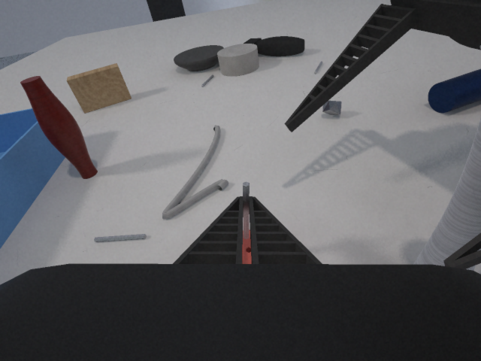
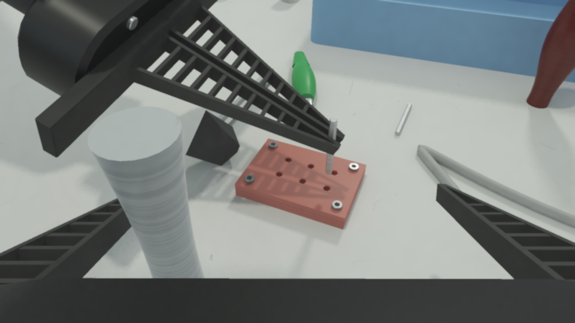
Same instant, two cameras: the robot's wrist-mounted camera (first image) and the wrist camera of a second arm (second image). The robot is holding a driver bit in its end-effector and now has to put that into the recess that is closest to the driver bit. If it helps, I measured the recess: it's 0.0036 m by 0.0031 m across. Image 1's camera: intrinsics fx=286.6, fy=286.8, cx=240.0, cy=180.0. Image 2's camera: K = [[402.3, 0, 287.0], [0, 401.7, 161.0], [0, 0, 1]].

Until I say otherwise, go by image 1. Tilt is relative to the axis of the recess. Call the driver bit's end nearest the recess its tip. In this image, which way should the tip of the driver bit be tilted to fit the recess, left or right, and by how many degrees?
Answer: Right, 9 degrees
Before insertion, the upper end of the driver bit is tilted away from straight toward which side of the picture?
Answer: Right
